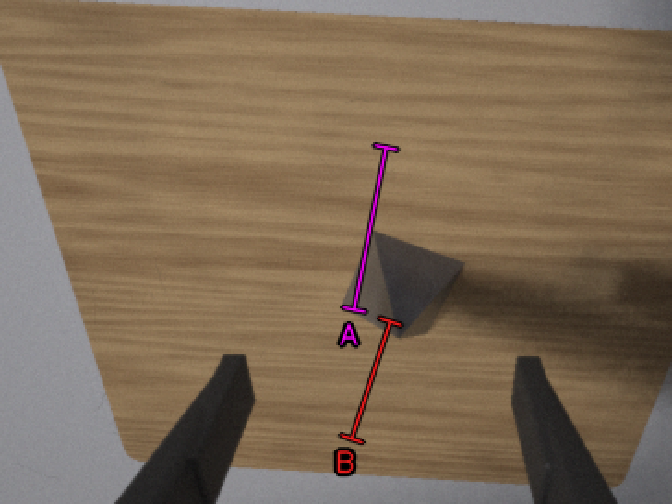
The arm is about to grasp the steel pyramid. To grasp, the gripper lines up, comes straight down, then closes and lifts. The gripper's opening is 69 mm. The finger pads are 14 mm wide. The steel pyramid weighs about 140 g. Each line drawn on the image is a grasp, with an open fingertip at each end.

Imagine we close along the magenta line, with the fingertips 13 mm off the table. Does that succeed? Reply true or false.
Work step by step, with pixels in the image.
Open fingertips: (354, 309) and (385, 147)
Way in: a finger hits the steel pyramid at (372, 322).
Answer: false
